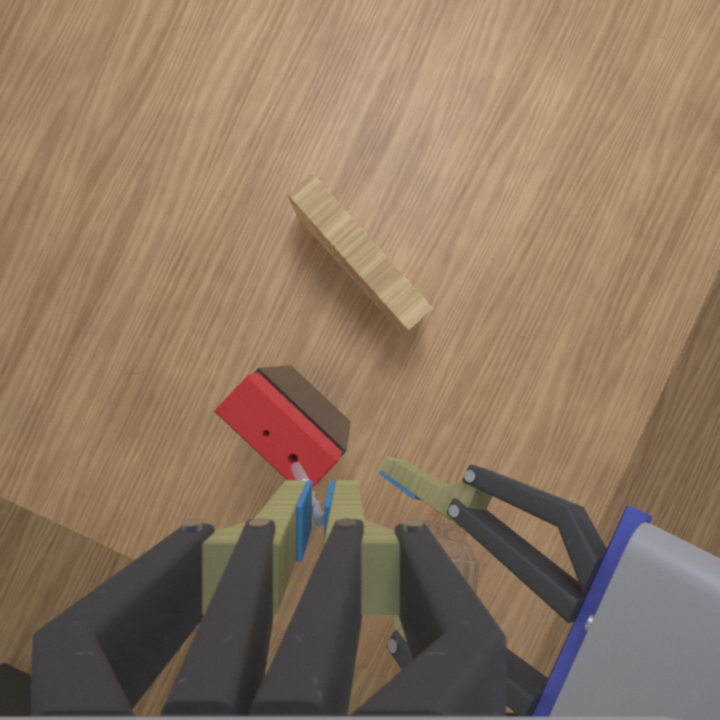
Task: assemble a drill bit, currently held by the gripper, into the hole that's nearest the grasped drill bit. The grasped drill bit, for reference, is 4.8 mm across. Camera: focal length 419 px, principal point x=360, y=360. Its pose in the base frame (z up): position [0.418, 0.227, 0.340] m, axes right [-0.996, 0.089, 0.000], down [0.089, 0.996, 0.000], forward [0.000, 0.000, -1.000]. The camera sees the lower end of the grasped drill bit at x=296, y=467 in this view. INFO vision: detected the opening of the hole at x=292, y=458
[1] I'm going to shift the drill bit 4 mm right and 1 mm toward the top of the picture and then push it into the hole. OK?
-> Not yet. That move goes the wrong way. Tilt the drill bit's rear end 15° left, pivoting on its leading end. Move the drill bit 4 mm left and 1 mm toward the top of the picture. Then push it straight in.
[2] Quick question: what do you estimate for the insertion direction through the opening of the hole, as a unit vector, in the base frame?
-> [0.00, 0.00, -1.00]
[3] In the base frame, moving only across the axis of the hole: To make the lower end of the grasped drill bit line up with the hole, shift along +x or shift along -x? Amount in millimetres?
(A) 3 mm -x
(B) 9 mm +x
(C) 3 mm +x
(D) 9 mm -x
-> C
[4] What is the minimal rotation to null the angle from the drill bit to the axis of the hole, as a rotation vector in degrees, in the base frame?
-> [0, 15, 0]
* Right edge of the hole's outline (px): x=297, y=458
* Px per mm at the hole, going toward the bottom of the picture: 2.0
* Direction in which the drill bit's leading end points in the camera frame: [-0.26, 0.03, 0.97]
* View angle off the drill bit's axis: 14°
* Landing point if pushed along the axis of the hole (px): x=299, y=460
